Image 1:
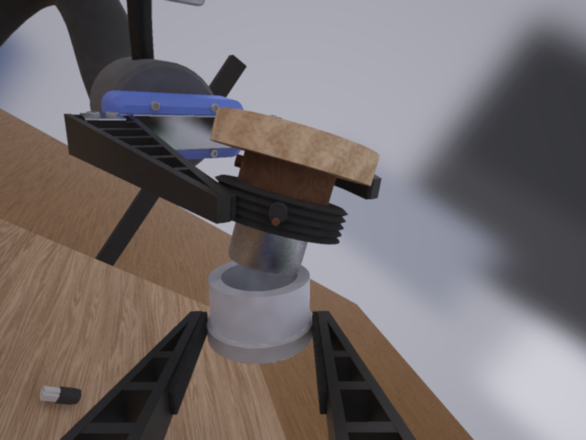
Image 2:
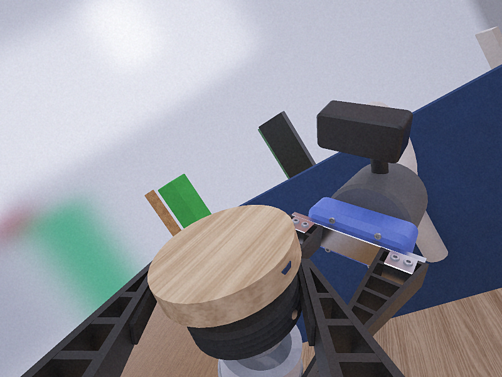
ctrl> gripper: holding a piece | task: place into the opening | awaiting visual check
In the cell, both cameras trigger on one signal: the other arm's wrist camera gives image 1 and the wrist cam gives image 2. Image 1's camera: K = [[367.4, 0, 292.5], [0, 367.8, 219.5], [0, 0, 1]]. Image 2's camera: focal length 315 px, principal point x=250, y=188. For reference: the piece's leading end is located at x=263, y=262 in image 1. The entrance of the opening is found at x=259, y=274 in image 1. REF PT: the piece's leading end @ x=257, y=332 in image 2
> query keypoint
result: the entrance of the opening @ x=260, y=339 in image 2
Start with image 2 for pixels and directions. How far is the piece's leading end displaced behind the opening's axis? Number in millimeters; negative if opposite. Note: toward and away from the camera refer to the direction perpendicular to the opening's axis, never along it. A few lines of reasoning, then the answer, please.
Image 2: tip at x=257, y=332, opening at x=260, y=339
Image 1: tip at x=263, y=262, opening at x=259, y=274
Let g be the gap along the axis, d the offset away from image 2's camera, and s the offset to the right in image 2
s ≈ -1.4 mm
In image 2 it looks 3.1 mm out along the axis: 0.59 g + 0.81 d + 0.01 s = 3.1
In image 1 it looks 4.3 mm out along the axis: 0.92 g - 0.33 d - 0.19 s = 4.3
Solving: g = 4.6 mm, d = 0.5 mm
So: 0.5
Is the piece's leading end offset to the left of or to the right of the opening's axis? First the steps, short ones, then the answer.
Tip at x=257, y=332, opening at x=260, y=339
Gap along the axis ≈ 4.5 mm
Pushed straight in, it lands at x=257, y=338
Its miss has a component of 3.1 px to the left
Scale that way ≈ 2.24 px/mm
Offset = 3.1 / 2.24 = 1.4 mm
So: Left
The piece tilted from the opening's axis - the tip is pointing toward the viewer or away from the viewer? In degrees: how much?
Toward, 4°
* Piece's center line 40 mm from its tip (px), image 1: x=292, y=156
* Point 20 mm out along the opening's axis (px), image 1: x=258, y=222
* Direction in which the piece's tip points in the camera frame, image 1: [-0.27, 0.95, 0.12]
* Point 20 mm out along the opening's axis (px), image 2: x=260, y=308
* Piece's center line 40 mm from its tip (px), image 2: x=227, y=261
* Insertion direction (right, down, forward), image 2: [0.01, 0.88, 0.47]
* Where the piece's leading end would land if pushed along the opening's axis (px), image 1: x=263, y=274
